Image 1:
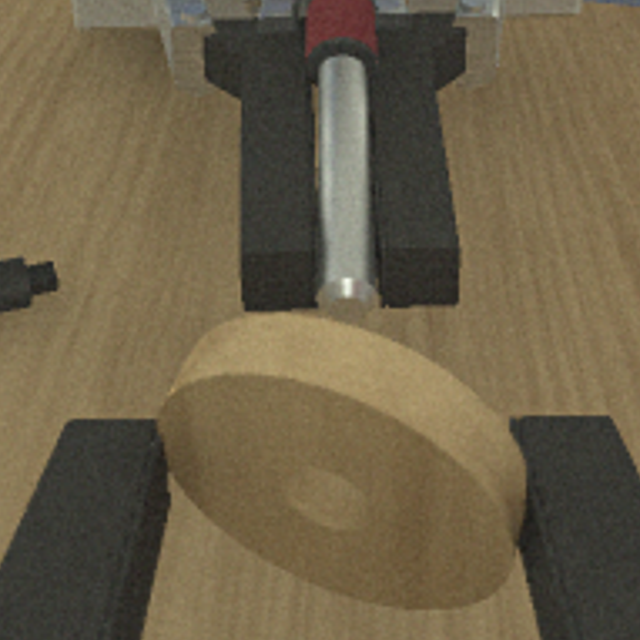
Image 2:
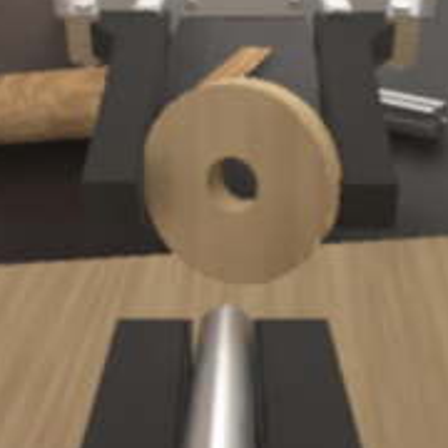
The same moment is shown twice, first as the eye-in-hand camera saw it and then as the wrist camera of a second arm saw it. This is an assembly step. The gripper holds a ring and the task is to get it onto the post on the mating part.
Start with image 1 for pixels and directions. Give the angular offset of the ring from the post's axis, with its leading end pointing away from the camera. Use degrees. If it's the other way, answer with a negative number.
0

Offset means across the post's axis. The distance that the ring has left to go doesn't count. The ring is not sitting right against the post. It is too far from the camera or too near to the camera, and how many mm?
Too near to the camera, by 12.6 mm.

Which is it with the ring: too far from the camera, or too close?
Too close to the camera, 12.6 mm.

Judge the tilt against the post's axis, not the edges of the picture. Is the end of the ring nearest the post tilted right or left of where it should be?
right
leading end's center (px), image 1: (350, 435)
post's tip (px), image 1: (347, 308)
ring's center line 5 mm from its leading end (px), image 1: (332, 481)
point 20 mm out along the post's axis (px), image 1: (351, 458)
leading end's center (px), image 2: (231, 184)
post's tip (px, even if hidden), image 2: (226, 326)
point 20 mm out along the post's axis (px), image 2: (229, 269)
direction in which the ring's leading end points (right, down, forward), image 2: [-0.37, 0.06, -0.93]
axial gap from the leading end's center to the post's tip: 25.4 mm
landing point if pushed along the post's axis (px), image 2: (227, 237)
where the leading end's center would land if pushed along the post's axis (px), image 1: (345, 237)

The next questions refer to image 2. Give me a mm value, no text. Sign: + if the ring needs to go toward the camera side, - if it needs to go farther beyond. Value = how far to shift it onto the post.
-12.6

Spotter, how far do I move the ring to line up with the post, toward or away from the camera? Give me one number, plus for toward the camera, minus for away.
-12.6 mm

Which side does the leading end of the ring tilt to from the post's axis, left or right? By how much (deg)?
20° left

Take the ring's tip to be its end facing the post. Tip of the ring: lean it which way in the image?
Right
